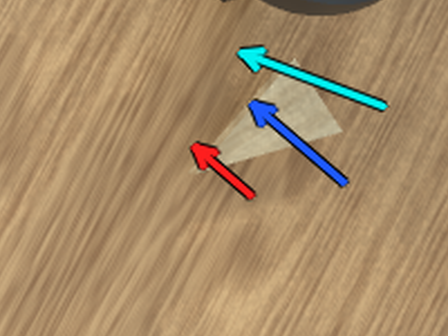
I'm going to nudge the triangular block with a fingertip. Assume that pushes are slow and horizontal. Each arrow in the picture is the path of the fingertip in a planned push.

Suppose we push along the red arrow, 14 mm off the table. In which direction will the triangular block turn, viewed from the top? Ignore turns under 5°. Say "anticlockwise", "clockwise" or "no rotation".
clockwise
